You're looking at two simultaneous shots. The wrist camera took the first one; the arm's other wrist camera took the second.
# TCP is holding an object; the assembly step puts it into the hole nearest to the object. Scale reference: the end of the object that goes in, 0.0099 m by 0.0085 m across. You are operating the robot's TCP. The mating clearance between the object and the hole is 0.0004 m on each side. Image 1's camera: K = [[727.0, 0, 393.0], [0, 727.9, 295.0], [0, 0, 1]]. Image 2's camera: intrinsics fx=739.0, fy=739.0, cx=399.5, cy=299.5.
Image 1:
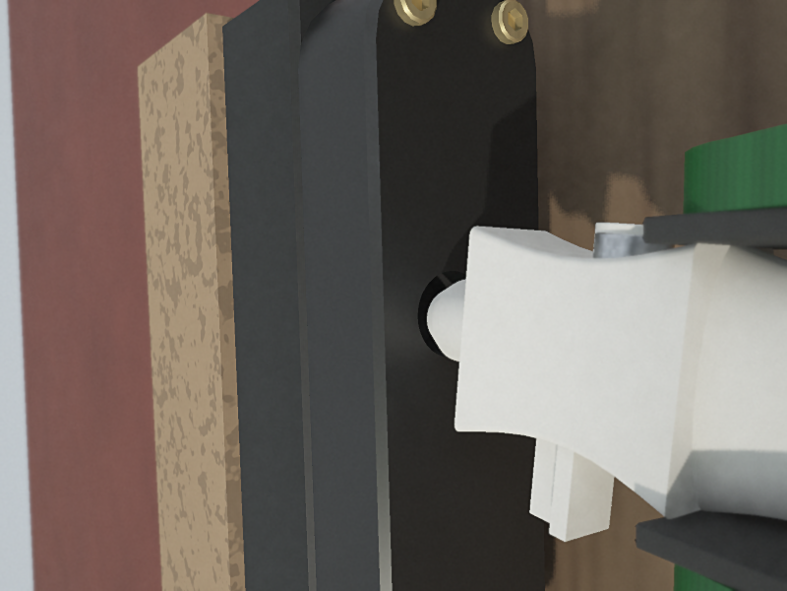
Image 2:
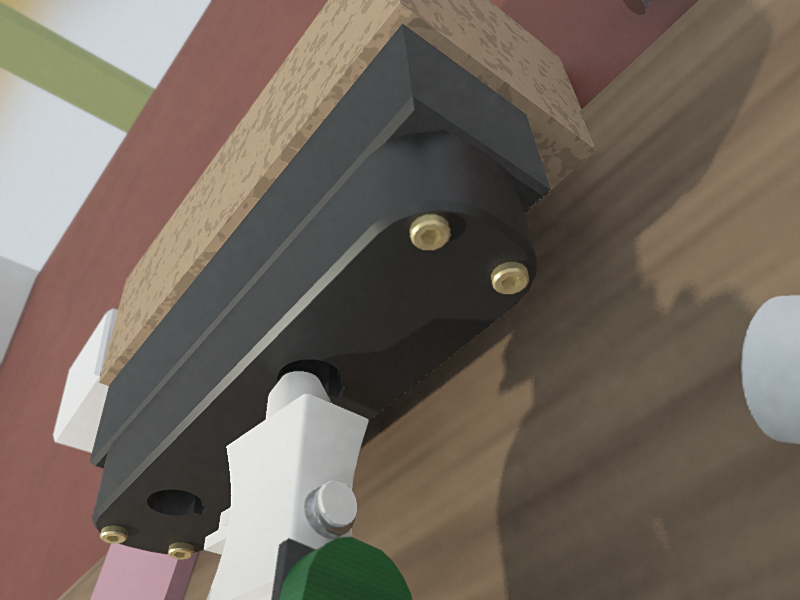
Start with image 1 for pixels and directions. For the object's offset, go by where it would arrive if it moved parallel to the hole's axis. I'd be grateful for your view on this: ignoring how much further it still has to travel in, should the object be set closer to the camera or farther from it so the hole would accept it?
farther
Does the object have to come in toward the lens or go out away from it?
out
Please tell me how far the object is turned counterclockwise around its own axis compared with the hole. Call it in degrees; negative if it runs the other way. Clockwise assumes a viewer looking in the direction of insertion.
-3.0
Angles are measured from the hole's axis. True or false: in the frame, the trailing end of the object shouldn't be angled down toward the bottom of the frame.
True
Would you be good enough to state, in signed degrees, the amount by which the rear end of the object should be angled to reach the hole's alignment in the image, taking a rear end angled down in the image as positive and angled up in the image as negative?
-5.3°
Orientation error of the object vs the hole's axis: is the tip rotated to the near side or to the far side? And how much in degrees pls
1.0 degrees to the near side
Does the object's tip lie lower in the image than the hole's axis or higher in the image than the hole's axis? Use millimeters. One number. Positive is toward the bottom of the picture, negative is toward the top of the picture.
0.3
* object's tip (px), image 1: (447,316)
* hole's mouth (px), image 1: (452,314)
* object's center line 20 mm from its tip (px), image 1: (600,351)
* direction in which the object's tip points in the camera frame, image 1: [-0.58, -0.12, 0.80]
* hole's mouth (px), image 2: (309,379)
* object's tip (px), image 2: (300,382)
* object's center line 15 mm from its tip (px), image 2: (291,479)
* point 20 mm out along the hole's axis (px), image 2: (306,505)
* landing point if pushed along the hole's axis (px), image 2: (300,376)
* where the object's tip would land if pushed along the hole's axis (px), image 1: (441,315)
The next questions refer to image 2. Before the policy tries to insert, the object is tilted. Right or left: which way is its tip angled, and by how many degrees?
Right, 2.7 degrees
